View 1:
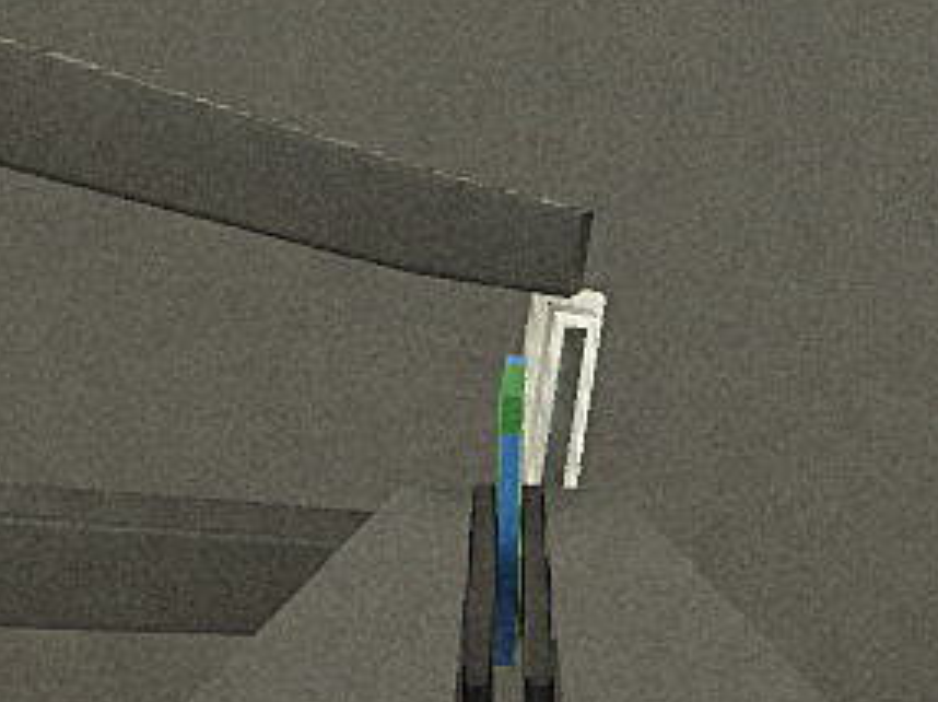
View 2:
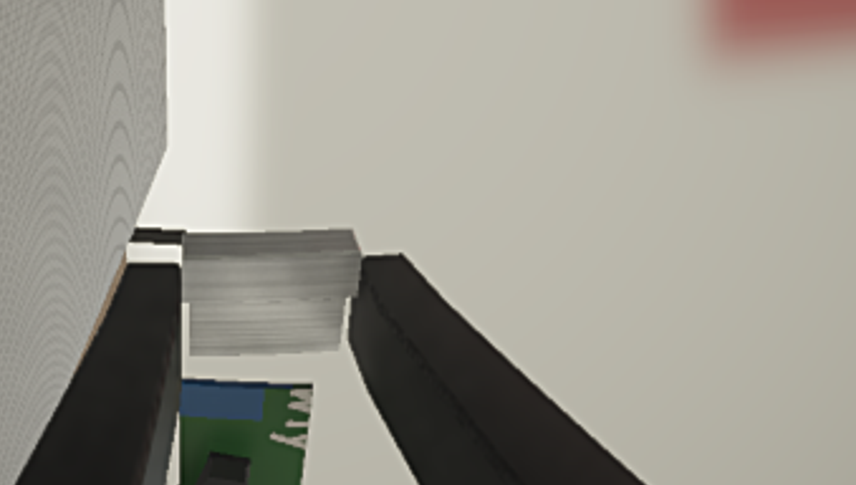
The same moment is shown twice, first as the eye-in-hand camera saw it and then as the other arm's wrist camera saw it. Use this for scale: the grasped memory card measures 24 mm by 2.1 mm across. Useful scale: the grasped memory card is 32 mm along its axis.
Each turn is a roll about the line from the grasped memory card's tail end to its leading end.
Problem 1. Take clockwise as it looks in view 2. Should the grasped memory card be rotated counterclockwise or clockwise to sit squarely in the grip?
clockwise

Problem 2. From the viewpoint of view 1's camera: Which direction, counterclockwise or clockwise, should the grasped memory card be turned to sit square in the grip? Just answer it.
counterclockwise
